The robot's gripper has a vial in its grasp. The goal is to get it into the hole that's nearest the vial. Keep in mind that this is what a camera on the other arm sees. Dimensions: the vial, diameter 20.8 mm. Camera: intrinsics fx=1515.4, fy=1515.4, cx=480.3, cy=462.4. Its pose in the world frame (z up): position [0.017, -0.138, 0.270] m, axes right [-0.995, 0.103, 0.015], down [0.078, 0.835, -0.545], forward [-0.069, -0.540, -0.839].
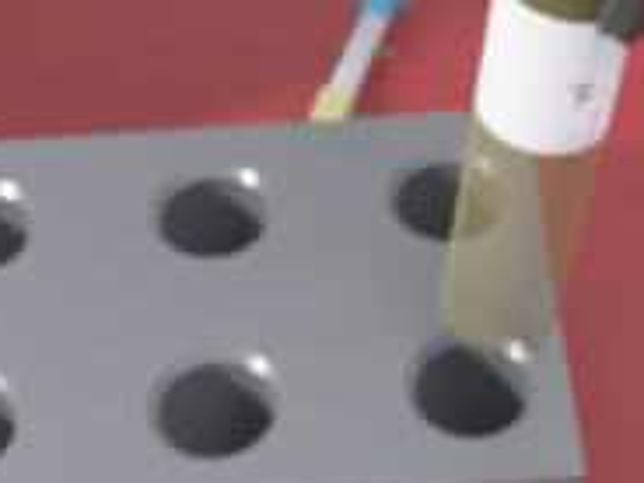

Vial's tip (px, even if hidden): [496, 314]
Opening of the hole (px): [472, 383]
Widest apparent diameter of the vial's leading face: 103 px
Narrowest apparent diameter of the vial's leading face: 74 px
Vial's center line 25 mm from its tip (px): [518, 214]
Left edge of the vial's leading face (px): [445, 309]
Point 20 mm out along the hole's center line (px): [473, 315]
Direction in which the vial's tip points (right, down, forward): [-0.14, 0.60, 0.79]
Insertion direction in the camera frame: [-0.01, 0.54, 0.84]
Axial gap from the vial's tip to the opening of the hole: 9.6 mm
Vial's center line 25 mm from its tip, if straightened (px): [500, 221]
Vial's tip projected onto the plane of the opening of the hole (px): [495, 347]
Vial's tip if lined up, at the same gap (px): [473, 351]
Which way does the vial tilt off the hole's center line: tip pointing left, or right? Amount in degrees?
7° left
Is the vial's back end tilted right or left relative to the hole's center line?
Right
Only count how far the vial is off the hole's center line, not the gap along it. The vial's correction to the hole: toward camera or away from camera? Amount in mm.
Toward camera, 8.5 mm.
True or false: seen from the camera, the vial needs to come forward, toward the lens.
True
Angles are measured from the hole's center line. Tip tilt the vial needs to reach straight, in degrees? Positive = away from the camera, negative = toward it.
+5°
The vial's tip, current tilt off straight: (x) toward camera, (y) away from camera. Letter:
x
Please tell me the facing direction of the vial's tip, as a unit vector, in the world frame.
[0.13, 0.06, -0.99]
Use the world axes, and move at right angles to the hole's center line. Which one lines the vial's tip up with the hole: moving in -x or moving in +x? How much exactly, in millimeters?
5.1 mm +x
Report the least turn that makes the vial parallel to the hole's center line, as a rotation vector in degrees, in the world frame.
[-4, 8, 0]
